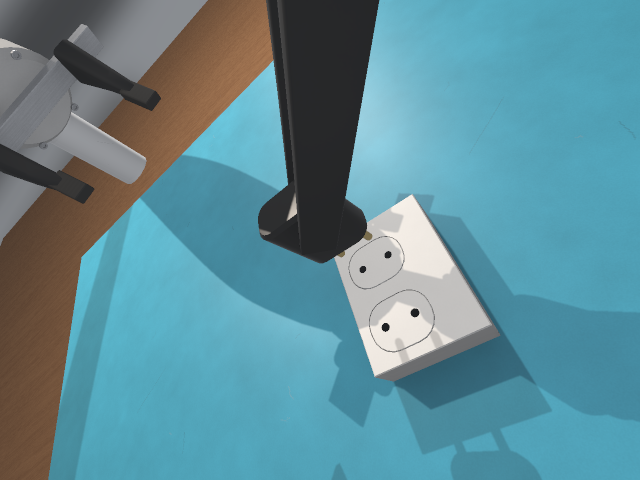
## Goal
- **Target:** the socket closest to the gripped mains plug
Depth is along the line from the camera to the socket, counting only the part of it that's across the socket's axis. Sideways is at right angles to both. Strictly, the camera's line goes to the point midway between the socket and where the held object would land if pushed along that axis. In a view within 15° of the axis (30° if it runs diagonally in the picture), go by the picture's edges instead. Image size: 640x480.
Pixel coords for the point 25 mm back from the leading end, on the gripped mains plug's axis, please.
[328, 230]

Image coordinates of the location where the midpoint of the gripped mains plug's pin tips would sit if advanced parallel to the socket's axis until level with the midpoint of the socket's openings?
[380, 265]

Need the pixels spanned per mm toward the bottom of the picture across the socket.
1.6

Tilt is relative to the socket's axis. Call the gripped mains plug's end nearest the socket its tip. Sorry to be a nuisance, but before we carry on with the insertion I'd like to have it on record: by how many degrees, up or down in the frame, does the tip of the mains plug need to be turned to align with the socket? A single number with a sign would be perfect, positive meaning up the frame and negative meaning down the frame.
-6°

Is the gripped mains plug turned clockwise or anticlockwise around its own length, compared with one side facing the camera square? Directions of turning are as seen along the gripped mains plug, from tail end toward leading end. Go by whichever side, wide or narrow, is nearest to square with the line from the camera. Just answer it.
clockwise

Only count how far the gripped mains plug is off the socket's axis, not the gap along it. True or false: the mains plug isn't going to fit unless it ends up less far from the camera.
False

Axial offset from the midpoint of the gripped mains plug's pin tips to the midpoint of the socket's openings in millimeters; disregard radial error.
33.0 mm

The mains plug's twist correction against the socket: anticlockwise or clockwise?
The twist correction is anticlockwise.

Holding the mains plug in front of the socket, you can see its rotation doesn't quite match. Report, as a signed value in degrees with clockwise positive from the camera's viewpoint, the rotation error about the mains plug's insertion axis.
+4 degrees

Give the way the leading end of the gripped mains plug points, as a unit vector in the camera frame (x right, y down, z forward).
[0.63, 0.32, 0.71]

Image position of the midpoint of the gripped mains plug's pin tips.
[355, 245]

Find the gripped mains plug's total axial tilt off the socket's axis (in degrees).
6
